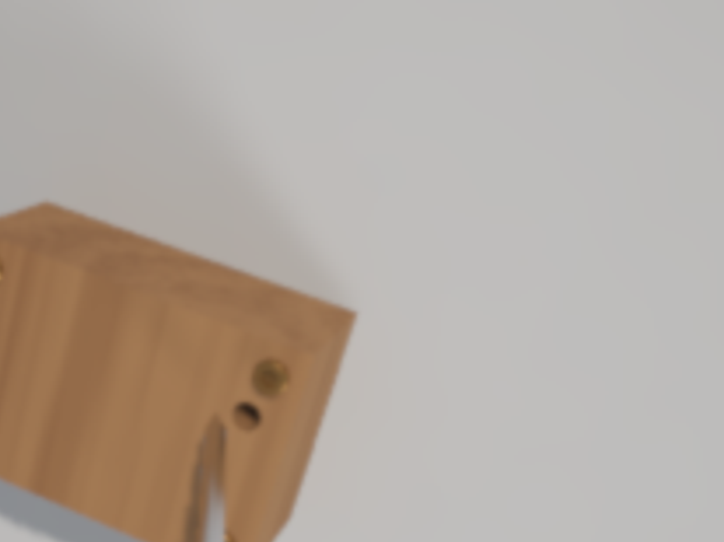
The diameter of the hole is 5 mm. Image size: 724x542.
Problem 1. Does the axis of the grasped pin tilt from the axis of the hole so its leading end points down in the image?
no

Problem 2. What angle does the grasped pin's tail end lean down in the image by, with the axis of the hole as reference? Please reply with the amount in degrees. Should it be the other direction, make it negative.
11

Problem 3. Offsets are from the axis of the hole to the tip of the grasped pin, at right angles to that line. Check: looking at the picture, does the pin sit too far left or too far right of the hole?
Too far left

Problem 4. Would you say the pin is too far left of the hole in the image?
Yes

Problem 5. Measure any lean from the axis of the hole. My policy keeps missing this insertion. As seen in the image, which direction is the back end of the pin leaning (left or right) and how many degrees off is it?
Right, 18 degrees

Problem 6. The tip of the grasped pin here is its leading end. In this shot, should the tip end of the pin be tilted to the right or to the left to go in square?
It should be tilted to the right.
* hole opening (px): [246, 416]
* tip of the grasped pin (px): [216, 414]
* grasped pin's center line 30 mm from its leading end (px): [211, 524]
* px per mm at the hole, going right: 6.0
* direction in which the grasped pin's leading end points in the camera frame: [0.07, -0.48, 0.88]
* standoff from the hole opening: 3 mm
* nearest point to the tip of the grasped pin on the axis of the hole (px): [241, 421]
